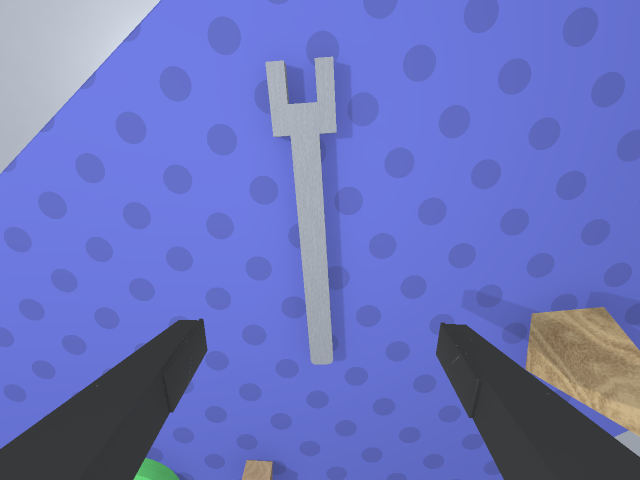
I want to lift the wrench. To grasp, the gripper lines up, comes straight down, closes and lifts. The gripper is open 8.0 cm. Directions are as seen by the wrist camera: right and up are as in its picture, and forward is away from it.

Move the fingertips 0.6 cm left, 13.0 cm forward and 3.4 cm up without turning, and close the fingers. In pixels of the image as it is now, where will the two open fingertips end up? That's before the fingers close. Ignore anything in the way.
(261, 238) and (364, 239)

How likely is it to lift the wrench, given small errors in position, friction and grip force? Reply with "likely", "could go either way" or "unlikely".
likely

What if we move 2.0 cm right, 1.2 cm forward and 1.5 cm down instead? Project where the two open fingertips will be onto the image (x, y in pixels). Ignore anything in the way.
(269, 365) and (478, 368)

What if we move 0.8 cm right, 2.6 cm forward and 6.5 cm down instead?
(247, 466) and (432, 470)

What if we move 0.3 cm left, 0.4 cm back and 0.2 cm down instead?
(191, 344) and (431, 348)

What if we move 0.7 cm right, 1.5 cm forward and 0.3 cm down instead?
(237, 329) and (439, 332)

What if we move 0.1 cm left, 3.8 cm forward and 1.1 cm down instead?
(234, 333) and (405, 336)

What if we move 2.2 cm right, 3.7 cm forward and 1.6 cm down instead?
(282, 343) and (454, 346)

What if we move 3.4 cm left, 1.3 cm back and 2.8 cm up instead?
(78, 254) and (341, 258)

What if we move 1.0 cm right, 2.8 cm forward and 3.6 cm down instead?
(253, 396) and (435, 399)
